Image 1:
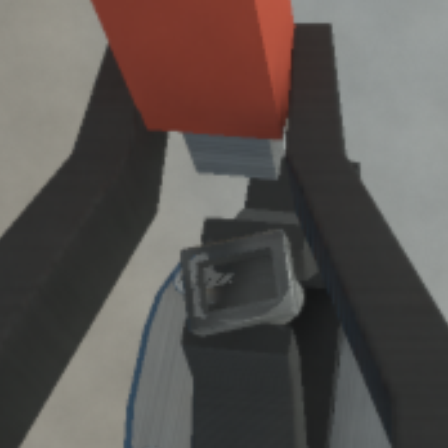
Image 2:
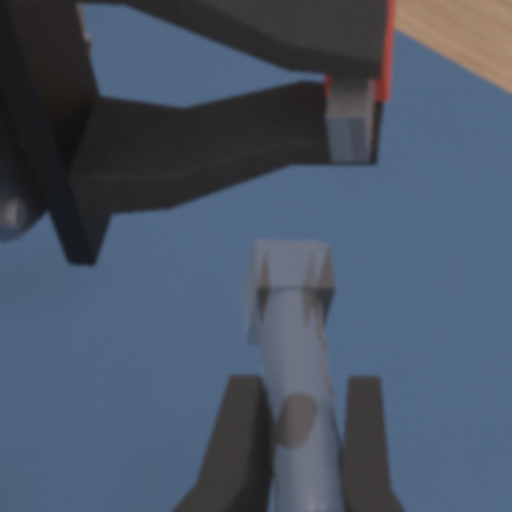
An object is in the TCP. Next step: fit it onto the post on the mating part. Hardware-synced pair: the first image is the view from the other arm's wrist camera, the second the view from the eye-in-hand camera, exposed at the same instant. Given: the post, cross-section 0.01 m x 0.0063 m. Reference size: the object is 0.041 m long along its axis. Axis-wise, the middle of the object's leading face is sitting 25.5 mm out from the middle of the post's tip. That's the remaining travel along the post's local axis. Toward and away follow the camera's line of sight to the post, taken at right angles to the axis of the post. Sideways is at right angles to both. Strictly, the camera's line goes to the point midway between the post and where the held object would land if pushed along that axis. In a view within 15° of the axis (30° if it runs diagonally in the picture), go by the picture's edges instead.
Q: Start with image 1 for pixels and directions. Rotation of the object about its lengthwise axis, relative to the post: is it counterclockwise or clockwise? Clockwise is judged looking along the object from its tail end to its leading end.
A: Clockwise
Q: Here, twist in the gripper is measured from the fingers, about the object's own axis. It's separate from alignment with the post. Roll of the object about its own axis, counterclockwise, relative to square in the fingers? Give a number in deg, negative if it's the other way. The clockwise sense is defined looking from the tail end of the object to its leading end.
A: -17
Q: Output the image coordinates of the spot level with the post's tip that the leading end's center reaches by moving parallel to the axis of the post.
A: (212, 213)
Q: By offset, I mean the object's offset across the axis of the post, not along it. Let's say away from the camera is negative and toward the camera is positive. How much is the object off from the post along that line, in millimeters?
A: +6 mm
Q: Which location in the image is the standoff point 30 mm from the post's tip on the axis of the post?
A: (264, 235)
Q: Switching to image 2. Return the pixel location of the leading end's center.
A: (284, 270)
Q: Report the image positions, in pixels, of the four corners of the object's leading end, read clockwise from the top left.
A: (253, 237), (329, 240), (311, 299), (241, 298)
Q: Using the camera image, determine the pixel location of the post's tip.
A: (347, 140)
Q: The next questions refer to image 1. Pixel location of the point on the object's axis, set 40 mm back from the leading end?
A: (264, 302)
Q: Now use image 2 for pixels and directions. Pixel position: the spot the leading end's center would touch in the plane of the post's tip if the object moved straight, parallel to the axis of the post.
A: (301, 149)
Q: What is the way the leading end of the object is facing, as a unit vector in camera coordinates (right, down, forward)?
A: [-0.18, -0.80, 0.56]
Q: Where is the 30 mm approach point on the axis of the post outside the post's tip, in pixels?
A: (333, 286)
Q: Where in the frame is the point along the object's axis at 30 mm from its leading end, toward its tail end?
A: (305, 449)
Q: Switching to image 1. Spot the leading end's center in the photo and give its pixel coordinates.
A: (236, 279)
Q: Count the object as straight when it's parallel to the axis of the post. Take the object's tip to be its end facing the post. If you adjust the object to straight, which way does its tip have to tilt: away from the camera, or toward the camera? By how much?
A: Away from the camera, 11 degrees
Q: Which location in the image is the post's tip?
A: (241, 151)
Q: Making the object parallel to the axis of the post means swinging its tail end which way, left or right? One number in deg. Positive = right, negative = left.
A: -4
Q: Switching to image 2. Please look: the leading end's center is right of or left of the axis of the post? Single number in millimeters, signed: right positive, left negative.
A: -7
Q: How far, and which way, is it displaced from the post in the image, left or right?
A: 7 mm left
